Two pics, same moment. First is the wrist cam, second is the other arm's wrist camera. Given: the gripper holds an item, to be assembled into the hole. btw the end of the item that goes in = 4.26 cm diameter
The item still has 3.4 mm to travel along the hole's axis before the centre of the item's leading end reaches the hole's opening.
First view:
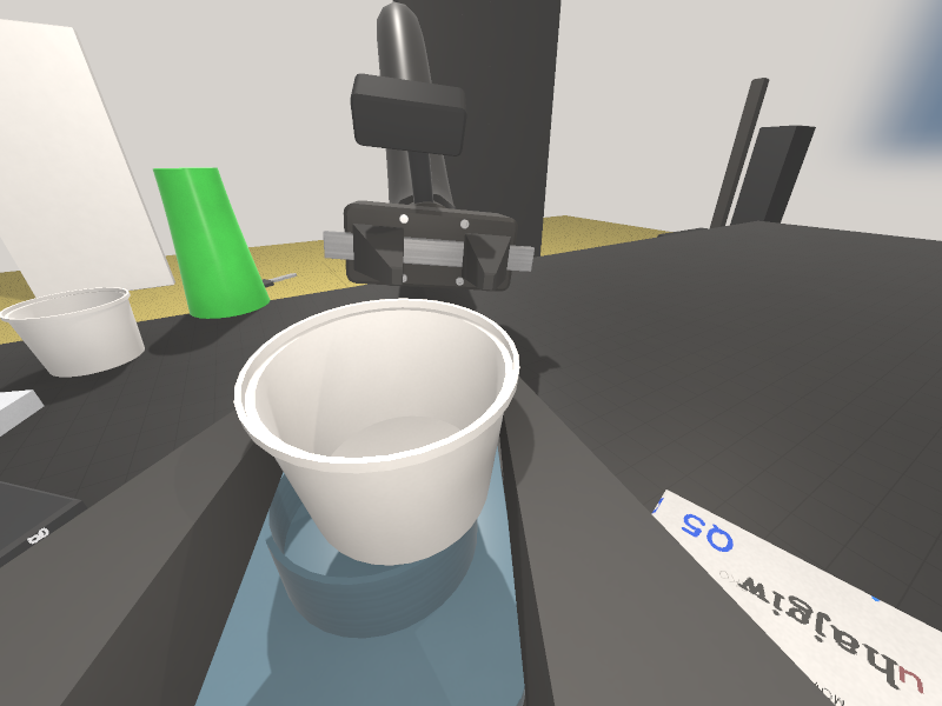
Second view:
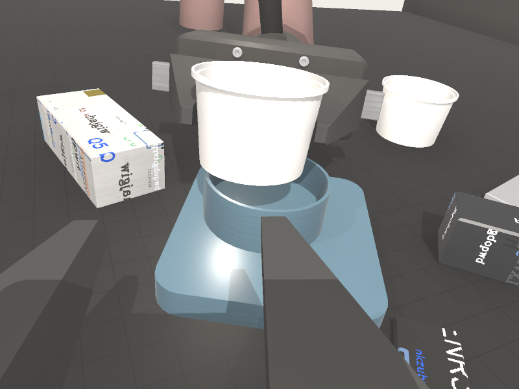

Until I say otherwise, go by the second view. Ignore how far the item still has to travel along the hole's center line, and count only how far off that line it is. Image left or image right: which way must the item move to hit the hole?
Image right
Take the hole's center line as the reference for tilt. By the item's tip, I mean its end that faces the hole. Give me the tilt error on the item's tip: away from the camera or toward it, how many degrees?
Toward the camera, 6°
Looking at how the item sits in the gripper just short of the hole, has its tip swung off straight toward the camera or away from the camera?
Its tip has swung 6° toward the camera.
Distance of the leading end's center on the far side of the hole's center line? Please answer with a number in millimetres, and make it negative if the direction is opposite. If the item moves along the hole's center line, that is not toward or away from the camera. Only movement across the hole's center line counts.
+2.4
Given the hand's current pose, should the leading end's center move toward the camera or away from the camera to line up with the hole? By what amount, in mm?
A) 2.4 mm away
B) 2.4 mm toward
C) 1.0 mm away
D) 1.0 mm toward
B
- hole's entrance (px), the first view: [375, 480]
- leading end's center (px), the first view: [403, 476]
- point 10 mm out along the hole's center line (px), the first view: [370, 450]
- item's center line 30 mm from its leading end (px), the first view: [389, 380]
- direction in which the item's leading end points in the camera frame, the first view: [-0.01, 0.83, 0.56]
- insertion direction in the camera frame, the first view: [0.01, 0.88, 0.47]
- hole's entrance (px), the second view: [268, 175]
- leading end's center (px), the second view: [251, 162]
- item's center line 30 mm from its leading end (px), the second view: [259, 90]
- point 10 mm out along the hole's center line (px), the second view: [271, 153]
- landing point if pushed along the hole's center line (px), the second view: [250, 170]
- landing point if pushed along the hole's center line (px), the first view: [404, 486]
